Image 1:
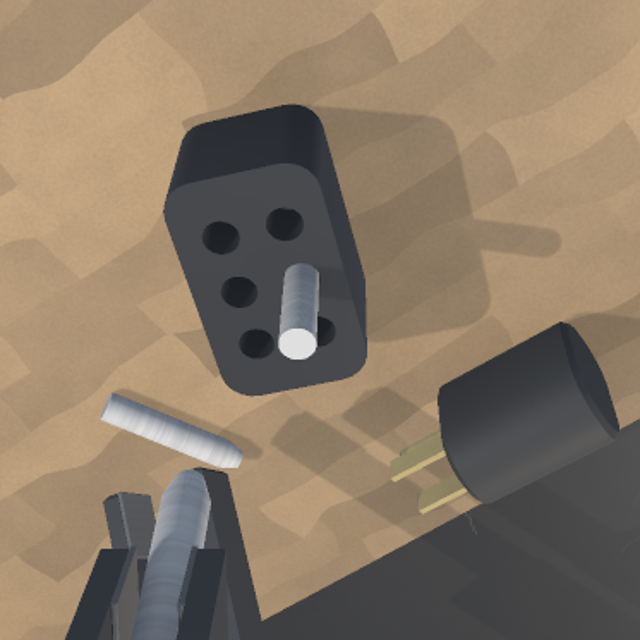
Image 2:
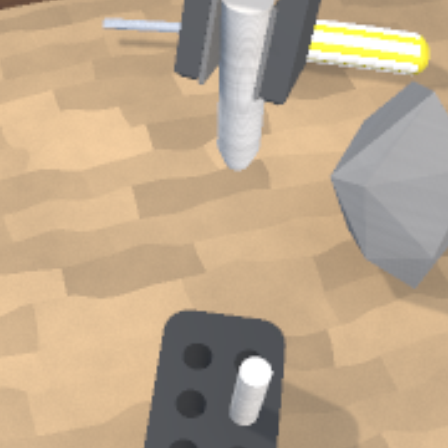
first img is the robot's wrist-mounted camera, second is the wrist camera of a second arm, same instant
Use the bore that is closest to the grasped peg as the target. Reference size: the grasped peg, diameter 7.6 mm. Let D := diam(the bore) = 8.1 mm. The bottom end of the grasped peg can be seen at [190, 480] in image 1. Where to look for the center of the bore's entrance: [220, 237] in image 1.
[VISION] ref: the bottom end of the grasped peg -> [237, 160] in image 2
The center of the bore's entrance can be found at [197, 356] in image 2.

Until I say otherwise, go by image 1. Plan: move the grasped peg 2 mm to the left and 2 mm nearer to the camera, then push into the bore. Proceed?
Not yet. That move goes the wrong way. Tilt the grasped peg's tail end 3.7 degrees nearer to the camera, pivoting on its tip. Move the grasped peg 2 mm to the left and 2 mm further from the camera. Then push it straight in.
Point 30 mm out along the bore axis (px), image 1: [206, 316]
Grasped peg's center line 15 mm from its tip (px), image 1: [175, 553]
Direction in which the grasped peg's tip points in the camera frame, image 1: [0.03, -0.55, 0.84]
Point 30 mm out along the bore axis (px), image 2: [204, 299]
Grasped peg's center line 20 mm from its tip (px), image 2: [242, 83]
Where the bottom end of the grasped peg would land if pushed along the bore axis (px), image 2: [208, 353]
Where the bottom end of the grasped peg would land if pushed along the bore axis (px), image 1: [232, 230]

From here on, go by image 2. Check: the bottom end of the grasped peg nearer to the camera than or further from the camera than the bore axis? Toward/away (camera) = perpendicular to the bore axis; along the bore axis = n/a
Further

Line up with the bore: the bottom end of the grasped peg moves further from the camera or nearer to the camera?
Nearer
